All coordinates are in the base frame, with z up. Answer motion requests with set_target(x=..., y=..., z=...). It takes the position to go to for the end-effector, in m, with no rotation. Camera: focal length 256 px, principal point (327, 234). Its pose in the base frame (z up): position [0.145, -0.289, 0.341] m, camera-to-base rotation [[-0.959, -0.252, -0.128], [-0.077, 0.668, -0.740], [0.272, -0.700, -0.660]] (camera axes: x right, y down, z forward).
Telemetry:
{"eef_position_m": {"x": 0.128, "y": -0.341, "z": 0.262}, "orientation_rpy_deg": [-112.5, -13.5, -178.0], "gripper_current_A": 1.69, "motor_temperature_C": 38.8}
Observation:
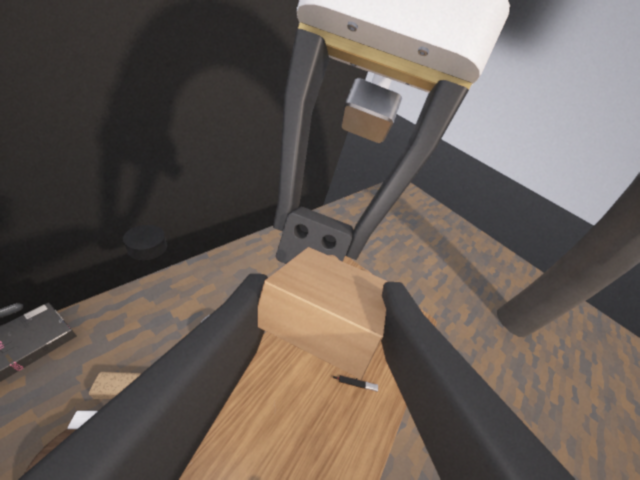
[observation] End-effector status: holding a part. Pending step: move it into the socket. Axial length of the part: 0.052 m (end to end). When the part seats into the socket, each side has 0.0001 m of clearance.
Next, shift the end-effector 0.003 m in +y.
set_target(x=0.128, y=-0.338, z=0.262)
